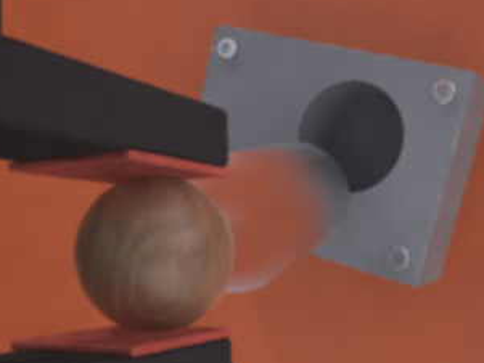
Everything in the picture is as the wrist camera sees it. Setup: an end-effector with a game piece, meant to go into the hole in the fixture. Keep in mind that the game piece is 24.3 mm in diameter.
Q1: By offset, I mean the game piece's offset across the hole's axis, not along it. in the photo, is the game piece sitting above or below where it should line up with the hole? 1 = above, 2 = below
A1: 2
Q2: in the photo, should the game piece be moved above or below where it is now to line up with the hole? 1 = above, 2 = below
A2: 1
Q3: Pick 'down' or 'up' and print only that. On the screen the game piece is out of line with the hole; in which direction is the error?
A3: down
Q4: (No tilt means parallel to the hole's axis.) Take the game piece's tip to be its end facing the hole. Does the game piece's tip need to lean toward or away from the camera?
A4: It needs to lean toward the camera.
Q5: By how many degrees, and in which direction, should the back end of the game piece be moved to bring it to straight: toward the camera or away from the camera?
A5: 7°, away from the camera
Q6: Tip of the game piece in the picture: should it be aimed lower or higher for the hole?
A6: lower
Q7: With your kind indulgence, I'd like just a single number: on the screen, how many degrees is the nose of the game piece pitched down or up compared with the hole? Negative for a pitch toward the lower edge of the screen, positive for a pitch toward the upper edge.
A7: +7°
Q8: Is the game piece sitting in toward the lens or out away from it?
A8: out
